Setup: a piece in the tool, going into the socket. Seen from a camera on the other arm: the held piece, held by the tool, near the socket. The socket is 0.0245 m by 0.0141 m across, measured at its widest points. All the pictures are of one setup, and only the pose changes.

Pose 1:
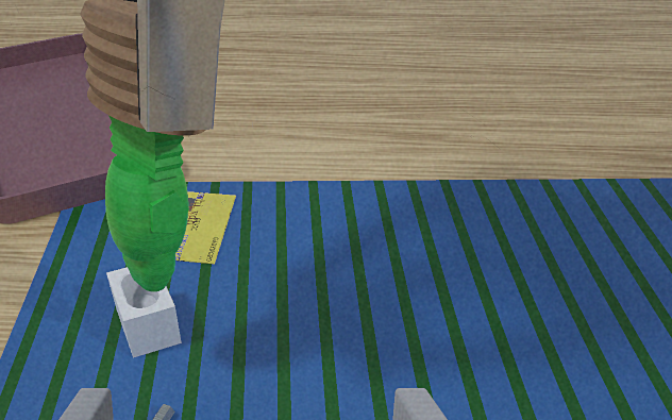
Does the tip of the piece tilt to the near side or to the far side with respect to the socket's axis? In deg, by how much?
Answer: Near side, 8°
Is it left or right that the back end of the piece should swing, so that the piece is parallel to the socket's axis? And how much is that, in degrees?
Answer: Left, 9°
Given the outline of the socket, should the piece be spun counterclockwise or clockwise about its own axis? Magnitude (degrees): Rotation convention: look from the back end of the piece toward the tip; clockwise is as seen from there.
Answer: Clockwise, 18°
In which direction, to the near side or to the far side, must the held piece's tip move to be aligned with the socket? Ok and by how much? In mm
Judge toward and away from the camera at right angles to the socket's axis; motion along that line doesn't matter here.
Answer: Far side, 27.3 mm
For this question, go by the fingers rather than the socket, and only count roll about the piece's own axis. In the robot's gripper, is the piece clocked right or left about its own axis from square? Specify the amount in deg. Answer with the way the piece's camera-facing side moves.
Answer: Right, 18°
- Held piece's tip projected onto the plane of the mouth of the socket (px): [159, 329]

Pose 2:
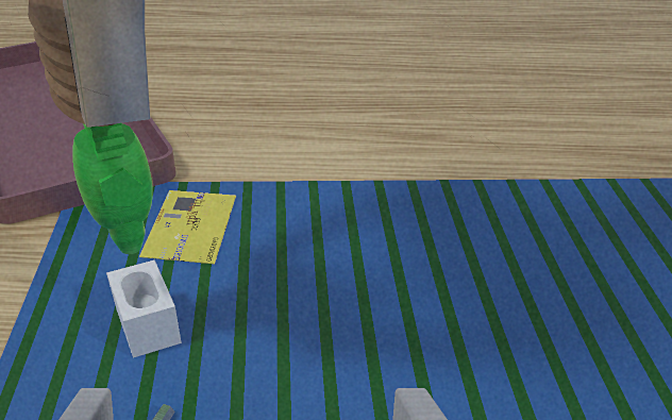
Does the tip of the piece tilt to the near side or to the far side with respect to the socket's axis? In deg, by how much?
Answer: 0°
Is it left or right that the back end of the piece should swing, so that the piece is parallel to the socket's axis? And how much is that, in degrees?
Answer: 0°
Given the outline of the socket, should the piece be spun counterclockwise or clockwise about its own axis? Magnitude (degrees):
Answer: 0°
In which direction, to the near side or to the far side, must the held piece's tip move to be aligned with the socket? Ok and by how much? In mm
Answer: 0.0 mm
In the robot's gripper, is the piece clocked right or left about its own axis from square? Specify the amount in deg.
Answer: 0°
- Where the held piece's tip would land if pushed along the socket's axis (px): [139, 288]

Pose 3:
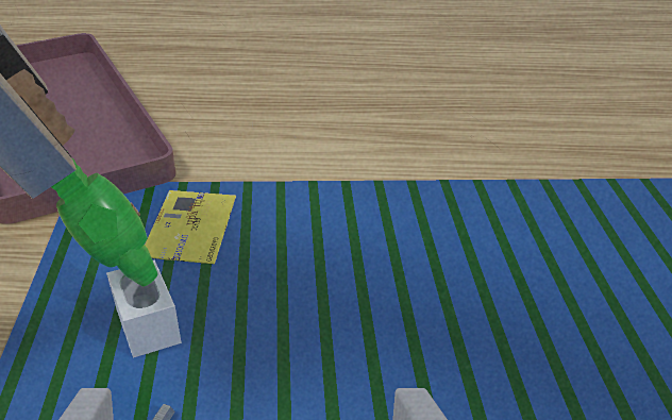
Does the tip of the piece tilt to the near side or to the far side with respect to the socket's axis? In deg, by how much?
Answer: Near side, 20°
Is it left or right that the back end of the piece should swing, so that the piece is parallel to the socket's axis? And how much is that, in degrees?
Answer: Right, 26°
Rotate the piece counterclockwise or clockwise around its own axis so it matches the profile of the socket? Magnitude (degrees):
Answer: 0°
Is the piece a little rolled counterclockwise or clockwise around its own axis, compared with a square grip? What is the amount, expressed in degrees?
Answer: Counterclockwise, 5°
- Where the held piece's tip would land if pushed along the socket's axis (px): [151, 287]

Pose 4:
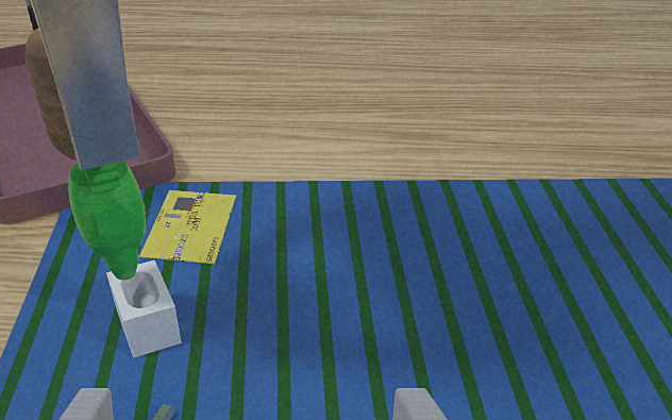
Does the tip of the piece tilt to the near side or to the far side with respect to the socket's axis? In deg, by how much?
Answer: Near side, 1°
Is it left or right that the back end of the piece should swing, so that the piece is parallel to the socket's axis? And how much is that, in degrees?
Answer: 0°
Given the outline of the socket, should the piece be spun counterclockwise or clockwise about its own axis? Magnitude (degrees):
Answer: 0°
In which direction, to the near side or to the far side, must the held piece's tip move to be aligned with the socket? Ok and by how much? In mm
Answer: Far side, 0.2 mm
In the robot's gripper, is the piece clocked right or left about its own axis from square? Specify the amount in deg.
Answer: 0°
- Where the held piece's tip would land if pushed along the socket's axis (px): [129, 291]
